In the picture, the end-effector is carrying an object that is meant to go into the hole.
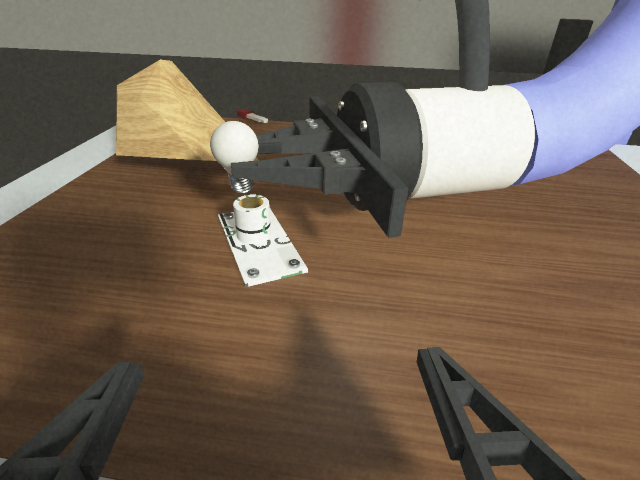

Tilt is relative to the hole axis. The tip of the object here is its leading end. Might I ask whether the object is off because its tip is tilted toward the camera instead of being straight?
No

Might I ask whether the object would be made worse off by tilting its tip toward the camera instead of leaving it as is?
No

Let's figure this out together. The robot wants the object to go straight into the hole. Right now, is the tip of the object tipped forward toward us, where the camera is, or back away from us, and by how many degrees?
Back away from us, 17 degrees.

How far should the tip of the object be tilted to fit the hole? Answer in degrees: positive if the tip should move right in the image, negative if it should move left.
-4°

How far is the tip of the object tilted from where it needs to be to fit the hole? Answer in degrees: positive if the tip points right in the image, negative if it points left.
+4°

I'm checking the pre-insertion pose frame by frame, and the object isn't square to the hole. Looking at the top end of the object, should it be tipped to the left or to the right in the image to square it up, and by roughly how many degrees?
To the right, about 4°

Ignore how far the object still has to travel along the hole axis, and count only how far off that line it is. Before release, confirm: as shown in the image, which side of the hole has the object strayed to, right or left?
Left

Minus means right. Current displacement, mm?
4 mm

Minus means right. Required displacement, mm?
-4 mm
